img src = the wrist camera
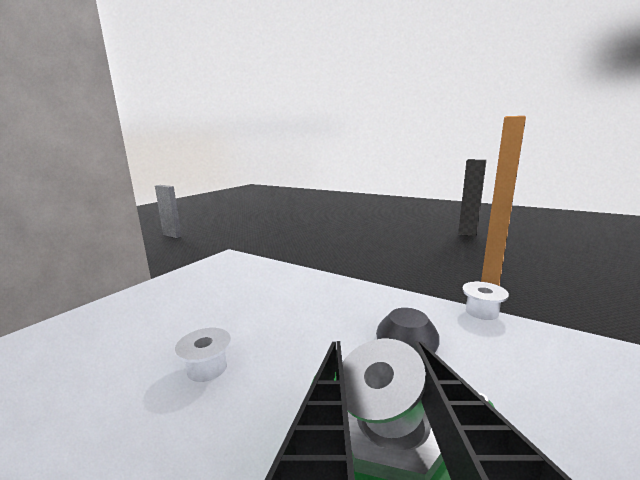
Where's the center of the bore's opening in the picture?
(393, 418)
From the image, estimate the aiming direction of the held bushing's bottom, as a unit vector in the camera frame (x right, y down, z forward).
[0.36, 0.81, 0.46]
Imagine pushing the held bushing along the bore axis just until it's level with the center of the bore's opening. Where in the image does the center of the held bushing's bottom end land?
(391, 419)
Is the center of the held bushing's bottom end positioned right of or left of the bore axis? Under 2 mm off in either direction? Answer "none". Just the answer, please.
none
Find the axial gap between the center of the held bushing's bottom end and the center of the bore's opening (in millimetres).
7 mm
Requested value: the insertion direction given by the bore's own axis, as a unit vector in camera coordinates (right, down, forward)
[0.02, 0.95, 0.31]
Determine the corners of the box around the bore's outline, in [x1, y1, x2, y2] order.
[361, 395, 425, 445]
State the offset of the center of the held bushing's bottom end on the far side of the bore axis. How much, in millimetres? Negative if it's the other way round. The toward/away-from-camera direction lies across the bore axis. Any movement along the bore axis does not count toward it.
-1
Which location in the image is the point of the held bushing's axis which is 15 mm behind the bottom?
(381, 381)
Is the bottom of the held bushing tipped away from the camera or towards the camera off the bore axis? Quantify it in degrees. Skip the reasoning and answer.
Away, 16°
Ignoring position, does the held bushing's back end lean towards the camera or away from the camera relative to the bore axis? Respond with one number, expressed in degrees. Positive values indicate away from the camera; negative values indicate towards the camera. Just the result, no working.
-16
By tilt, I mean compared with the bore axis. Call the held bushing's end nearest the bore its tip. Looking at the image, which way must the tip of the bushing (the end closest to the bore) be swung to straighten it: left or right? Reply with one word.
left
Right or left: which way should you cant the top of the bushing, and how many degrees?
Right, 16 degrees
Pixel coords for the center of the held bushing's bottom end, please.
(392, 405)
